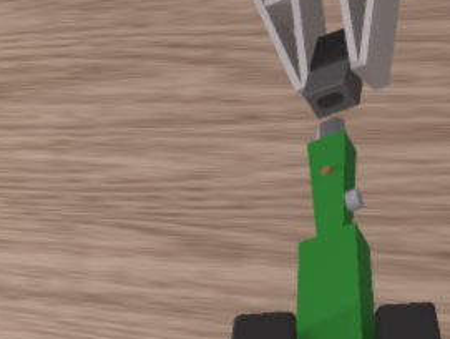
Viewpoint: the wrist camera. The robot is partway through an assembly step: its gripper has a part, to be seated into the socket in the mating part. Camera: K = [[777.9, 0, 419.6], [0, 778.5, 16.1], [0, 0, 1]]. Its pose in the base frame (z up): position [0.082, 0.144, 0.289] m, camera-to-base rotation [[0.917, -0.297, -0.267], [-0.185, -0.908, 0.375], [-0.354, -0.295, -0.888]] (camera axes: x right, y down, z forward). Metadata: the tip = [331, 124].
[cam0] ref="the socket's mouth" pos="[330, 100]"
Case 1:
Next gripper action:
Tilt the part's rear end 8° to the left and 3° away from the viewer, pivoting on its tip. Twist it 4° anticlockwise, as seen from its rear end. Shift the part 1 mm to the left and 1 mm toward the viewer. Then slide it straight in.
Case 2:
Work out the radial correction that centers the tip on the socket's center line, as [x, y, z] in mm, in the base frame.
[-0.1, 1.1, 1.4]
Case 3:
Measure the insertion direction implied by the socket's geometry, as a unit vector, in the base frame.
[-0.05, 0.79, -0.62]
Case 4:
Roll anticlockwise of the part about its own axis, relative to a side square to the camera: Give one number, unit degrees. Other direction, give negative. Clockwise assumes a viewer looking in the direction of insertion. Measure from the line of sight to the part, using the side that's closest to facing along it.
23
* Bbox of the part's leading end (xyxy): [317, 116, 345, 133]
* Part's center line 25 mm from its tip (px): [333, 212]
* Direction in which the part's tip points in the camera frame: [-0.11, -0.49, 0.86]
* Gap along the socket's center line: 6 mm
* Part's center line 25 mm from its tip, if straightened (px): [313, 215]
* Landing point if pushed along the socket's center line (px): [335, 106]
